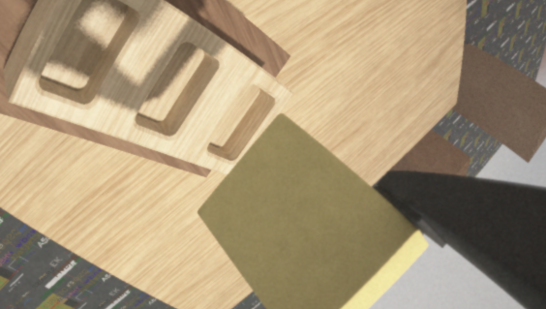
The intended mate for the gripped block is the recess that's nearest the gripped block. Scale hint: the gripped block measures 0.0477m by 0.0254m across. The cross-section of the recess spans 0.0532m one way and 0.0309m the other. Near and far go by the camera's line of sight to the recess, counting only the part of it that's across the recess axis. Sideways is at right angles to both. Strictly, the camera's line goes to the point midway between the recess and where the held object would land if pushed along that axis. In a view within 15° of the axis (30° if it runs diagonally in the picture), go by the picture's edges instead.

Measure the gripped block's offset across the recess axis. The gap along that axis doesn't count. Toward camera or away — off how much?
11.9 mm toward the camera.

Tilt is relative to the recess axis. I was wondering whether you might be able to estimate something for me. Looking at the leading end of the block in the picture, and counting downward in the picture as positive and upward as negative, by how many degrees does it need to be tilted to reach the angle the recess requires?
+2°

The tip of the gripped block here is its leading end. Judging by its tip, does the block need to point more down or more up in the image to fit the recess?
down

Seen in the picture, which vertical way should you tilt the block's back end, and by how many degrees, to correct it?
Up, 2°

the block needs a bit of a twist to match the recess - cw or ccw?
ccw
